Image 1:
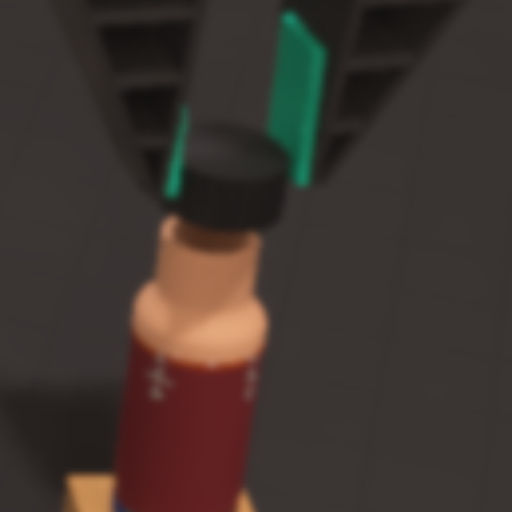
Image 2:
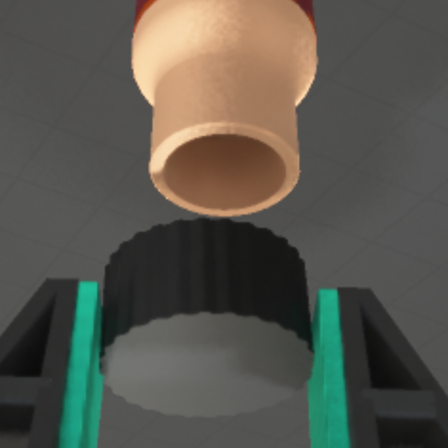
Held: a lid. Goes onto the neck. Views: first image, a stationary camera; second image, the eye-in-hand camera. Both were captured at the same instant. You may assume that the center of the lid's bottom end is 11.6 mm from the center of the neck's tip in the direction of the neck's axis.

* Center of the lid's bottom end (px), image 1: x=218, y=202
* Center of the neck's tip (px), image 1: x=210, y=234
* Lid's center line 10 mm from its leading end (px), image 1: x=225, y=160
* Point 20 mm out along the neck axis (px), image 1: x=221, y=152
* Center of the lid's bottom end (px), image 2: x=205, y=276
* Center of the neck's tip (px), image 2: x=224, y=173
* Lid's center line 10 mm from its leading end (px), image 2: x=206, y=348
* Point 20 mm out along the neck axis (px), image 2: x=224, y=309
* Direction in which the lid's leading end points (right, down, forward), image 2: [-0.01, -0.70, 0.72]
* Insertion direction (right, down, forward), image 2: [0.02, -0.70, 0.72]
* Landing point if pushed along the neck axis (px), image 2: x=206, y=202
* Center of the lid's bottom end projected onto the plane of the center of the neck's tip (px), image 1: x=211, y=251

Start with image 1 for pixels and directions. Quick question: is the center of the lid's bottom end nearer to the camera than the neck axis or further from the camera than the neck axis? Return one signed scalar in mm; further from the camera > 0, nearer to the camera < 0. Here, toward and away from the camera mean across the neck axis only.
-7

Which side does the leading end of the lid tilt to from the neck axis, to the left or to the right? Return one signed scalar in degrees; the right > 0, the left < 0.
-1.7

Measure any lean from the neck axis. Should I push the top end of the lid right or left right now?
Left

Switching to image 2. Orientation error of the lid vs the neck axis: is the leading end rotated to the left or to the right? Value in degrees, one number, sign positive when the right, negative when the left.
-1.9

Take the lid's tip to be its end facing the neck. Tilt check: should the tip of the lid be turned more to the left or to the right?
right
